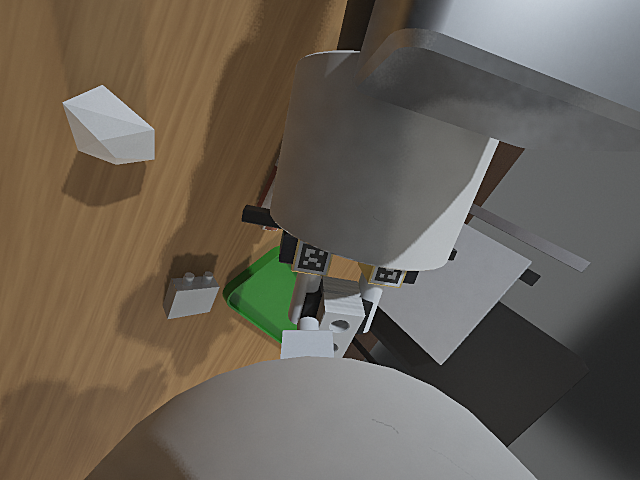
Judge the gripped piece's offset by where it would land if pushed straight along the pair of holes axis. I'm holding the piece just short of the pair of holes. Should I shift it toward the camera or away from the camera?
I should shift it away from the camera.
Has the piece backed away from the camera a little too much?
No
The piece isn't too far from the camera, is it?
No, it isn't.
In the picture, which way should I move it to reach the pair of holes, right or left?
right
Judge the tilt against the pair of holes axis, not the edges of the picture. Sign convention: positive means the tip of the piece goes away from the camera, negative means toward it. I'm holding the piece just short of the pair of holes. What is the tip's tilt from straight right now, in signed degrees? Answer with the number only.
-3
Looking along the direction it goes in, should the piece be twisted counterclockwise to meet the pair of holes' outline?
No.
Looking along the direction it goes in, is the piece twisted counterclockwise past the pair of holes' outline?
Yes.
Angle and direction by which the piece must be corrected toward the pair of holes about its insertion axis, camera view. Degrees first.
13° clockwise
